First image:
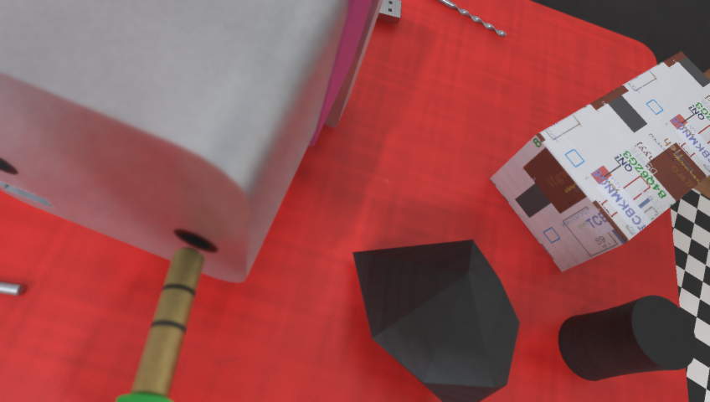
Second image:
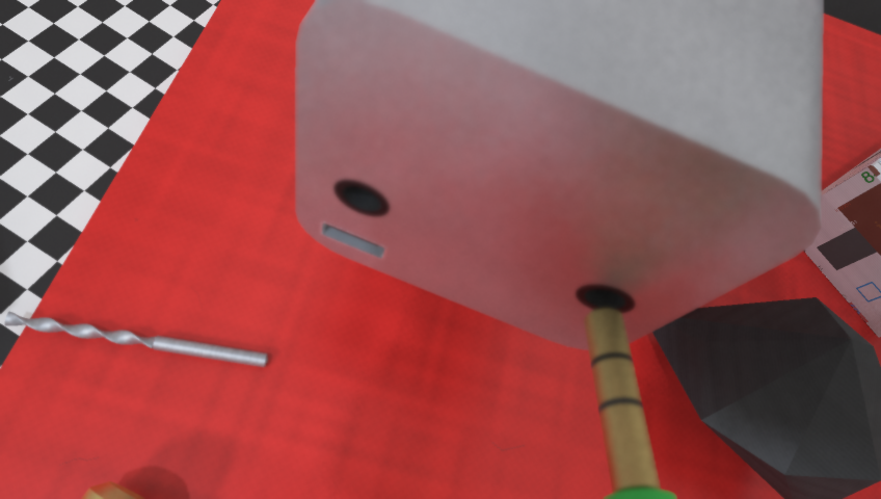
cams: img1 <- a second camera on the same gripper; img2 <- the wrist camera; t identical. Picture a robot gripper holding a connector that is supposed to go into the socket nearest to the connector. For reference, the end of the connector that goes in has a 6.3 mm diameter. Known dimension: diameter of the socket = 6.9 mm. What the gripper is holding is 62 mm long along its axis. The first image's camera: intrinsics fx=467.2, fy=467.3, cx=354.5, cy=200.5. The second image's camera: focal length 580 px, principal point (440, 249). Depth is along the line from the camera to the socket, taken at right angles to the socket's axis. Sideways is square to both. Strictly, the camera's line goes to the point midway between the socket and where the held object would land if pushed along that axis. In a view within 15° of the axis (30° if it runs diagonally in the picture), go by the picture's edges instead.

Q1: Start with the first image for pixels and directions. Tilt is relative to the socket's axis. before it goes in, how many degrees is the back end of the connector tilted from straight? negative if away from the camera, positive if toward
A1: +17°

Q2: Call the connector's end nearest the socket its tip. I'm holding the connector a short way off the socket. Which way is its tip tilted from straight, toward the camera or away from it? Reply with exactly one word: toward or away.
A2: away
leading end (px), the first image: (190, 253)
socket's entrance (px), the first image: (196, 241)
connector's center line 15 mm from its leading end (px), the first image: (171, 320)
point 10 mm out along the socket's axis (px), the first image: (172, 283)
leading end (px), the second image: (602, 314)
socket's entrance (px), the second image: (604, 299)
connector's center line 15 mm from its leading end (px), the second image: (618, 397)
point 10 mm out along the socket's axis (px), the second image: (593, 352)
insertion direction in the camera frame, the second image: [0.31, -0.83, 0.46]
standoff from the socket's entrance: 2.9 mm
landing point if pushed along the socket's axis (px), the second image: (605, 299)
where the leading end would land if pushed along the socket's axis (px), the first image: (196, 241)
